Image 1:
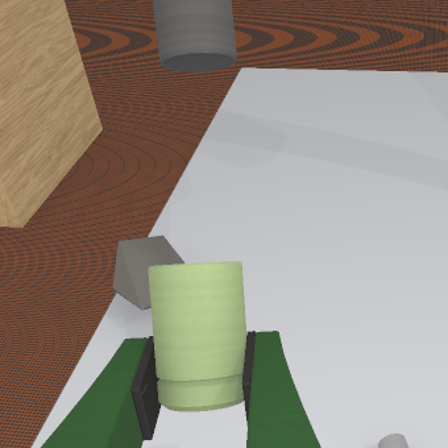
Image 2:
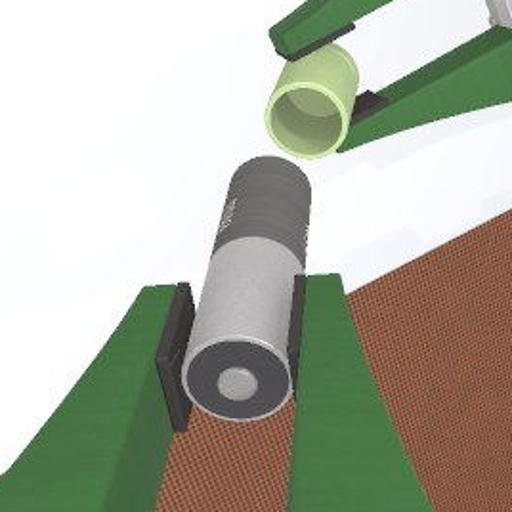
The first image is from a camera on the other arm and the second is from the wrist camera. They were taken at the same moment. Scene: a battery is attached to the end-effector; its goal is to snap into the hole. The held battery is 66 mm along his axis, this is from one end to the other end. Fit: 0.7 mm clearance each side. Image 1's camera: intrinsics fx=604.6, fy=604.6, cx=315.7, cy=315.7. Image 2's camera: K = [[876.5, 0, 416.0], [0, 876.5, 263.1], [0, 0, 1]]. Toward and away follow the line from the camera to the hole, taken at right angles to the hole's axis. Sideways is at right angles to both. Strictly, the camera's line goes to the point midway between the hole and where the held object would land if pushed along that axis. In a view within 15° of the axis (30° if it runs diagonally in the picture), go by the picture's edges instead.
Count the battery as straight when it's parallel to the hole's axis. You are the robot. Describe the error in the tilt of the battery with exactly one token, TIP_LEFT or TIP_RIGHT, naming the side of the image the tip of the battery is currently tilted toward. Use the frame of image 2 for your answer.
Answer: TIP_LEFT

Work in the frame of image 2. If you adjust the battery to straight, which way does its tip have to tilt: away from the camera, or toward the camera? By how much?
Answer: Toward the camera, 2.4 degrees

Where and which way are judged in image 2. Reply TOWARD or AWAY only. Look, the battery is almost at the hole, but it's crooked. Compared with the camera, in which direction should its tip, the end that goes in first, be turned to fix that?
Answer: TOWARD

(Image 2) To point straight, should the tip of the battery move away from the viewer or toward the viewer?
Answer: toward

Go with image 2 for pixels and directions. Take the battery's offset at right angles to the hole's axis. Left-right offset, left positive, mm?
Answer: 2.5 mm

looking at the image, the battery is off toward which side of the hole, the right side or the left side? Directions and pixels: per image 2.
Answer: the left side

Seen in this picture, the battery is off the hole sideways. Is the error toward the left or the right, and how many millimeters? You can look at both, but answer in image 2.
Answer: Toward the left, 2.5 mm

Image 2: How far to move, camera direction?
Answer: 3.9 mm away from the camera.
